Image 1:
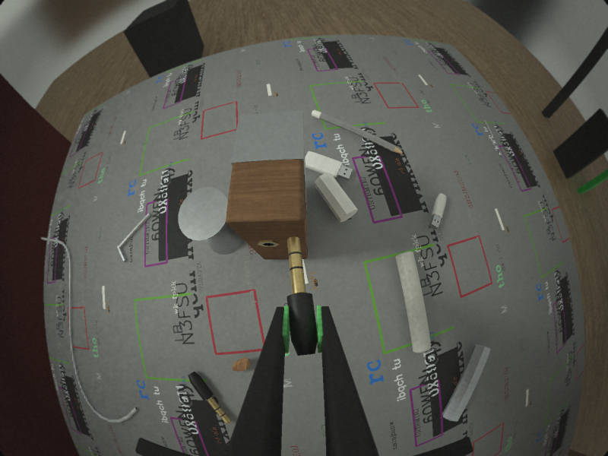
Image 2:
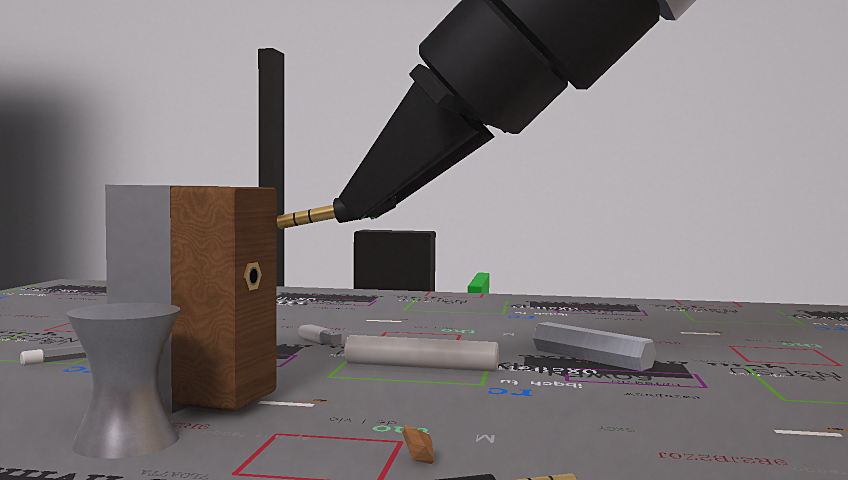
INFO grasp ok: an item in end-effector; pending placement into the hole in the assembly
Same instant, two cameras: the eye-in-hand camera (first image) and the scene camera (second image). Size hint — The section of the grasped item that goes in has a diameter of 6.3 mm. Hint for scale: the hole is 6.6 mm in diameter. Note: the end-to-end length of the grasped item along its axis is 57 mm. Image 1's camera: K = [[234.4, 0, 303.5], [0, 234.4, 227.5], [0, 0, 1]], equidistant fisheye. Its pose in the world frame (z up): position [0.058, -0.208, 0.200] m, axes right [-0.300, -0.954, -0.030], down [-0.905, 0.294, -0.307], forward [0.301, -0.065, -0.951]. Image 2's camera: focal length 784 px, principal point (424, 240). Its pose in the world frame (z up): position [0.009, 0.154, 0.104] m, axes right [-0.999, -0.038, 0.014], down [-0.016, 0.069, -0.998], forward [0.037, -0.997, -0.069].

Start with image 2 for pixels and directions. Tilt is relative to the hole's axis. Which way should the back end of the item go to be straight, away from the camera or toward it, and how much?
Toward the camera, 5 degrees.
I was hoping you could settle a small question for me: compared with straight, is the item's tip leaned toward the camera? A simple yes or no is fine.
Yes
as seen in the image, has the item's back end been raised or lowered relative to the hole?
it's been raised.
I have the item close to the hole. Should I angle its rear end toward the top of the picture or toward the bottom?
Bottom
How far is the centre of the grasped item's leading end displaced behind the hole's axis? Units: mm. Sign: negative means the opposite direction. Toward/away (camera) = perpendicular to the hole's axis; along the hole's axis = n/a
14.7
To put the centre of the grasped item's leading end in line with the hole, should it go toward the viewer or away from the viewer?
toward
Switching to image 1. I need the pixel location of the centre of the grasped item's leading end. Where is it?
(293, 238)
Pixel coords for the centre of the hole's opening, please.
(268, 244)
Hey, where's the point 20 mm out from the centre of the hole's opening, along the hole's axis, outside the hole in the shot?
(267, 277)
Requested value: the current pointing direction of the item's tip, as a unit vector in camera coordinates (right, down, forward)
[-0.11, -0.86, 0.50]
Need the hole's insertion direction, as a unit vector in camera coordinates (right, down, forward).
[-0.01, -0.95, 0.31]
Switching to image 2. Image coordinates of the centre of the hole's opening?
(253, 276)
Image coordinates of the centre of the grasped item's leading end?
(277, 222)
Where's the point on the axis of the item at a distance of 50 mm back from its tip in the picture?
(379, 202)
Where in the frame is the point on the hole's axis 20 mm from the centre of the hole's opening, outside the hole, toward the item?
(293, 278)
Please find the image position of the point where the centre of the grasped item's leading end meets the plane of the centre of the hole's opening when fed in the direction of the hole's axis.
(272, 222)
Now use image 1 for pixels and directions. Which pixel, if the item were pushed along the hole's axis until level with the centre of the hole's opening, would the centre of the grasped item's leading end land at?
(293, 232)
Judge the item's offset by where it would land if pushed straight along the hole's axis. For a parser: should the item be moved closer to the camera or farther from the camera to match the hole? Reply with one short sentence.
It should be moved farther from the camera.
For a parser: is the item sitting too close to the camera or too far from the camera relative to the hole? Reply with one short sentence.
It is too close to the camera.
